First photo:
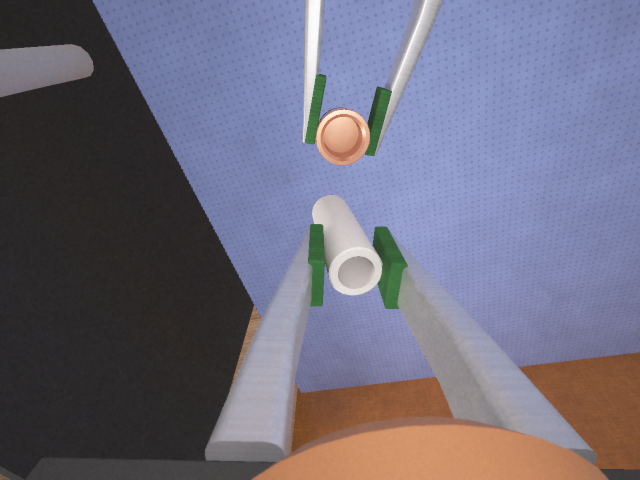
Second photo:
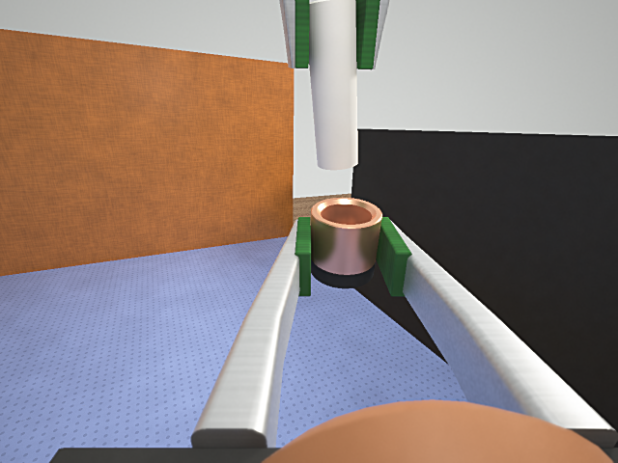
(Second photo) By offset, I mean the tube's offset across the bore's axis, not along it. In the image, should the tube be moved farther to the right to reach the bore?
Yes

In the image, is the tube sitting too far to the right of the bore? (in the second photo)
No

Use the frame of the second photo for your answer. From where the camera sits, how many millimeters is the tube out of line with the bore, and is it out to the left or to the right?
6.4 mm, to the left

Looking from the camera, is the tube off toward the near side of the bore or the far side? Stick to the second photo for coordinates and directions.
Far side

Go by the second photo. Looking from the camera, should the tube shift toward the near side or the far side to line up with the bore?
Near side

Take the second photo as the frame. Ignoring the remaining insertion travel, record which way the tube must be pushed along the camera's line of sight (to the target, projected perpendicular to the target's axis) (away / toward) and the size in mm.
Toward, 44.9 mm

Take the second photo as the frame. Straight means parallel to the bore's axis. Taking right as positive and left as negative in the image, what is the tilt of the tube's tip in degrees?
6°

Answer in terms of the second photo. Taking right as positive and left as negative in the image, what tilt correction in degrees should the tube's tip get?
-6°
